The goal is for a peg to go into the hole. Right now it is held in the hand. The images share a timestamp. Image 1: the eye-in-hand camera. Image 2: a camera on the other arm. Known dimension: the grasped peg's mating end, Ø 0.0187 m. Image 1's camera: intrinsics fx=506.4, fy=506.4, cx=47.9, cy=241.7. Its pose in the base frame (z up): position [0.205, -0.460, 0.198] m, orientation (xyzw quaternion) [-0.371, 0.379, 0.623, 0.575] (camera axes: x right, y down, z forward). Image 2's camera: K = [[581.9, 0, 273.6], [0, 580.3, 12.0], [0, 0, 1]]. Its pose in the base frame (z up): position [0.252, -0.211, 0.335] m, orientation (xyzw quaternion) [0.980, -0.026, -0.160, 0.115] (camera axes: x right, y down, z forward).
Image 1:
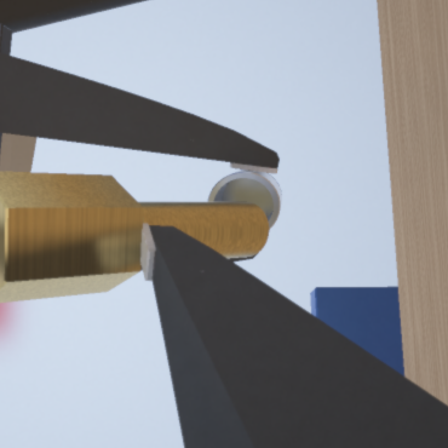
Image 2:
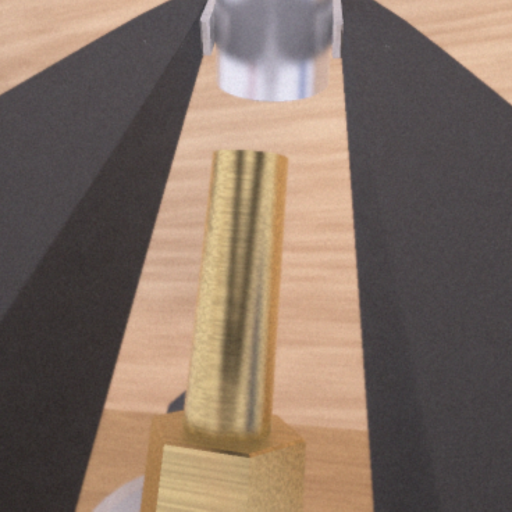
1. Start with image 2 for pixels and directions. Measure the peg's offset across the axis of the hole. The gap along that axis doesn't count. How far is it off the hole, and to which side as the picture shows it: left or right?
4.7 mm to the left

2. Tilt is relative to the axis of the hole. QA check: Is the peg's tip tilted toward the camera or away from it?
The tip is tilted 36° away from the camera.

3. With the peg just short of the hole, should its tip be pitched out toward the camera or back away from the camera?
Out toward the camera

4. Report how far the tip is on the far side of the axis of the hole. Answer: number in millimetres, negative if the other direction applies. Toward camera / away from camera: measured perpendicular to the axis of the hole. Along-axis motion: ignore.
4.1

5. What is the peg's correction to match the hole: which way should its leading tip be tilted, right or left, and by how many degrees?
Left, 4 degrees

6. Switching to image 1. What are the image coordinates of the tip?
(245, 229)

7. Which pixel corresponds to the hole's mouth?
(242, 206)

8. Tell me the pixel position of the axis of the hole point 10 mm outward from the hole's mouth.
(240, 209)

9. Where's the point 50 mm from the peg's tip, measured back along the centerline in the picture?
(127, 233)

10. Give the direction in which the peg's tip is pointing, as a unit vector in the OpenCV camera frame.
[0.87, -0.04, 0.48]

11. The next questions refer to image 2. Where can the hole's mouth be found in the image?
(272, 80)

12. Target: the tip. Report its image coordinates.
(250, 155)

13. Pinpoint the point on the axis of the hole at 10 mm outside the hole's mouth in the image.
(271, 120)

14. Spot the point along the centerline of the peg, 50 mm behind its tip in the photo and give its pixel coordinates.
(229, 393)

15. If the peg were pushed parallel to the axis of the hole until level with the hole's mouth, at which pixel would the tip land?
(252, 73)

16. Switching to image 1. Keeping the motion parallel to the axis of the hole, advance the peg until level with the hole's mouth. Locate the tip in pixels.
(250, 221)
